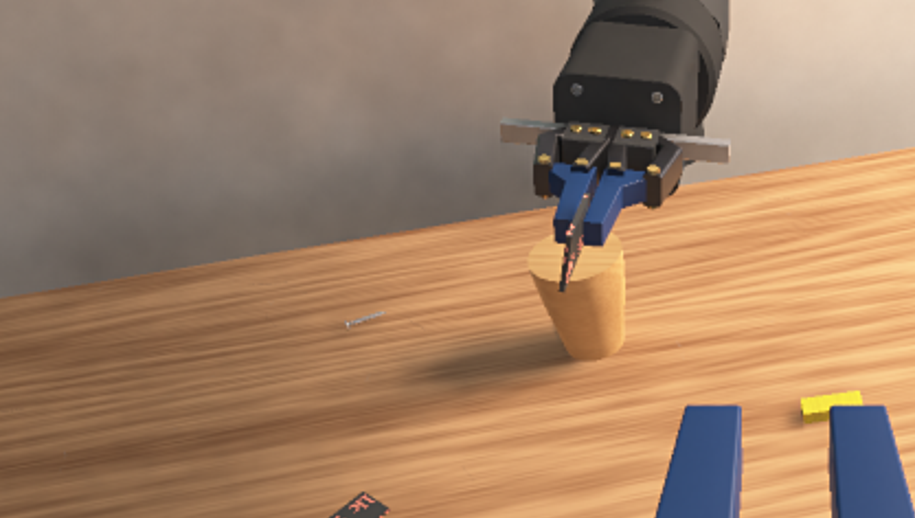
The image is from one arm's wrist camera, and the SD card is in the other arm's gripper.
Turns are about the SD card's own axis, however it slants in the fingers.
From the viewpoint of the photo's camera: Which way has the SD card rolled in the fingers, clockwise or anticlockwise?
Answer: clockwise
